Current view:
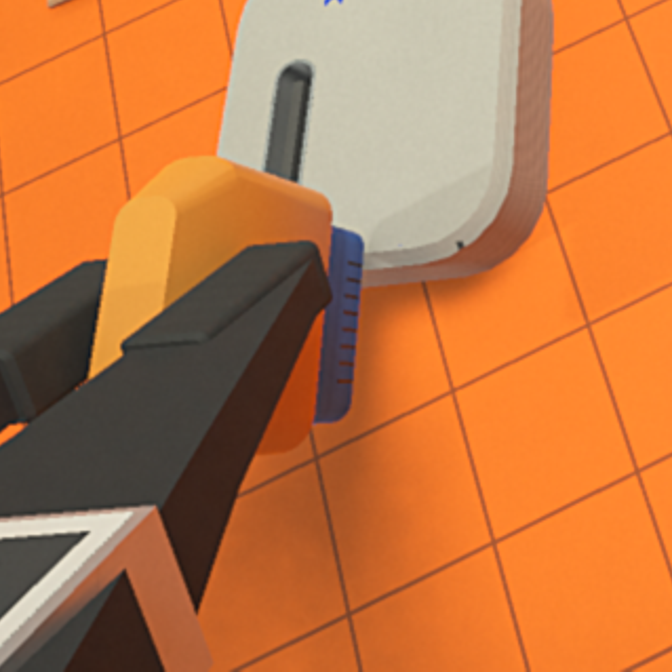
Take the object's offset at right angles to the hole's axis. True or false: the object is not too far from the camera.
True
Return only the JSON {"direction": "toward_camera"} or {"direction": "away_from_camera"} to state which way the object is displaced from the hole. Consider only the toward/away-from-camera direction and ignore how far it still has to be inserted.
{"direction": "toward_camera"}
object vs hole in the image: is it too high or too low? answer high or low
low
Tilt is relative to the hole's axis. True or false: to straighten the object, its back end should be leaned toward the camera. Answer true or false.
false
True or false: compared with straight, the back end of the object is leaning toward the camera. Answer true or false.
true
